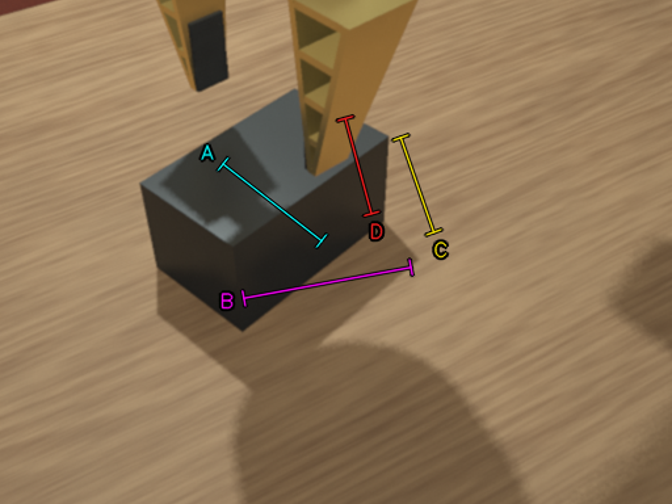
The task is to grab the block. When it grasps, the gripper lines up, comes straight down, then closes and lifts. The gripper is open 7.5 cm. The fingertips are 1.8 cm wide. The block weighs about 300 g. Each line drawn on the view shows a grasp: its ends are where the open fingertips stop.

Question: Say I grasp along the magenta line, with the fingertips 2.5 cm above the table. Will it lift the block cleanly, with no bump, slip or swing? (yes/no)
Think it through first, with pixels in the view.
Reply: Open fingertips: (243, 298) and (410, 267)
Way in: a finger hits the block at (236, 244).
Answer: no
